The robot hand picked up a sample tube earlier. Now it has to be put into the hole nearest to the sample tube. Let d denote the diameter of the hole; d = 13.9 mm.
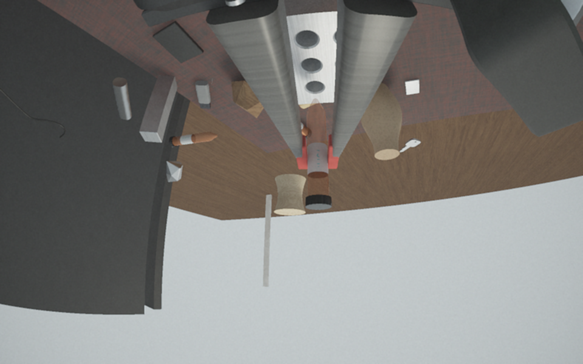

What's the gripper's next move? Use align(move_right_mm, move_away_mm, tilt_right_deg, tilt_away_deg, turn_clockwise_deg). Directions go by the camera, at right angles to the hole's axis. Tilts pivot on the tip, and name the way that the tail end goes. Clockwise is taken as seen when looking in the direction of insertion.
align(0.0, 0.1, 0, 0, 0)
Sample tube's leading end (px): (315, 99)
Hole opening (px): (314, 87)
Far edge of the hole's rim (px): (315, 93)
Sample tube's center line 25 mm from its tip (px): (316, 128)
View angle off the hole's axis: 50 degrees
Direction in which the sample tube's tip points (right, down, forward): [0.01, -0.95, 0.32]
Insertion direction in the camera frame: [0.02, -0.95, 0.31]
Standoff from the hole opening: 12 mm
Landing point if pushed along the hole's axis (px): (314, 87)
